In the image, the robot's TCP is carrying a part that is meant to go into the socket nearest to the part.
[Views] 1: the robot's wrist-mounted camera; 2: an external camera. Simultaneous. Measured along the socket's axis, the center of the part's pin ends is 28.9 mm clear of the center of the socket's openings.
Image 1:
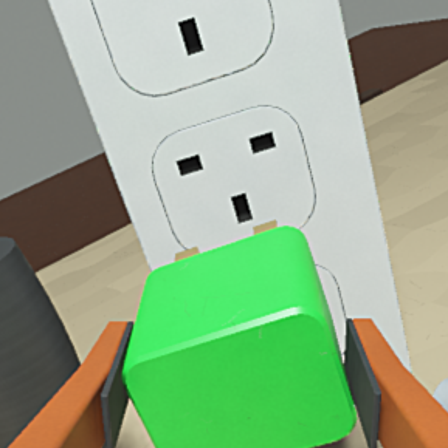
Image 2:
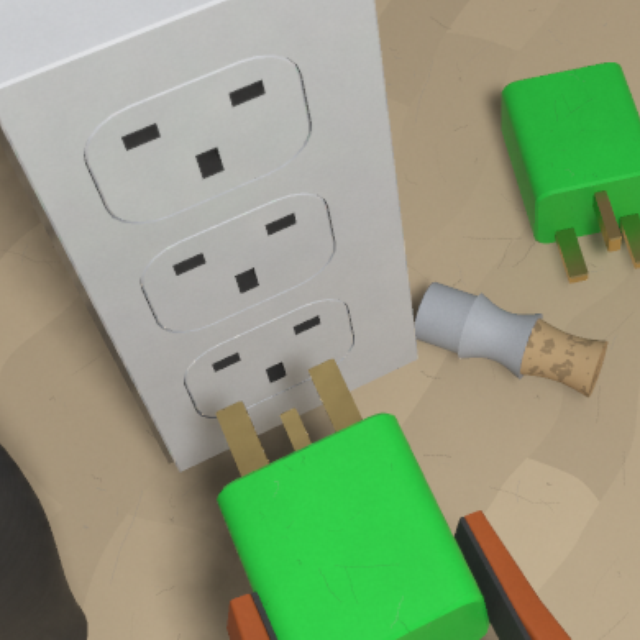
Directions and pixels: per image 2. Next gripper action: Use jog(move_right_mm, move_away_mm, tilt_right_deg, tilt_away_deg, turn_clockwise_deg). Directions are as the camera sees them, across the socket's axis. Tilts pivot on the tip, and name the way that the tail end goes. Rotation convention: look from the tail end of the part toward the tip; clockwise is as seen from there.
jog(5.4, -15.2, 2, 0, 3)

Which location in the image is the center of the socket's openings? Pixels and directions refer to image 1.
(234, 184)

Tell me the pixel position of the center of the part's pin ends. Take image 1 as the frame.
(239, 273)

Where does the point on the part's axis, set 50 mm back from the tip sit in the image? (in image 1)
(240, 366)

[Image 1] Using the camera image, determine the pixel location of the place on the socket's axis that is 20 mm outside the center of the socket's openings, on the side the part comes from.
(237, 206)

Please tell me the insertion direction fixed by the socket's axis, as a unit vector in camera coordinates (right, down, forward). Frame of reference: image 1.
[-0.01, -0.50, 0.86]

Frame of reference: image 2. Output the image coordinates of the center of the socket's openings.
(242, 265)

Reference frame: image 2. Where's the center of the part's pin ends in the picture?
(284, 404)

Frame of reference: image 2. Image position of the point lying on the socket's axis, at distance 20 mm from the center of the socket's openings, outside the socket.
(276, 334)

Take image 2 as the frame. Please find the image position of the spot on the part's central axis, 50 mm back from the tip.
(370, 599)

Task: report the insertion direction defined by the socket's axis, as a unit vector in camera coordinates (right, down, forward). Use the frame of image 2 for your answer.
[-0.47, -0.74, 0.47]

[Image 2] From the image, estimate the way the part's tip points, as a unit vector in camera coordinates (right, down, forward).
[-0.44, -0.76, 0.48]

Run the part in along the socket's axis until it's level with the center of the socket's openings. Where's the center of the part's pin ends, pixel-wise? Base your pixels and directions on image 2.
(235, 304)

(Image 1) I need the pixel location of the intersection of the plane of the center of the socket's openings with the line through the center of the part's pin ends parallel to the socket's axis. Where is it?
(235, 236)

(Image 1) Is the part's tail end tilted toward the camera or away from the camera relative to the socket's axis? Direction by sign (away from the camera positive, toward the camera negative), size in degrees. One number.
+0.1

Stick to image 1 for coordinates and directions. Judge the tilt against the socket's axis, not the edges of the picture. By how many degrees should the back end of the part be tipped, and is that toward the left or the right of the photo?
1.9°, toward the right.

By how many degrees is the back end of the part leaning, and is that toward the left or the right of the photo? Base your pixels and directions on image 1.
1.9°, toward the left.
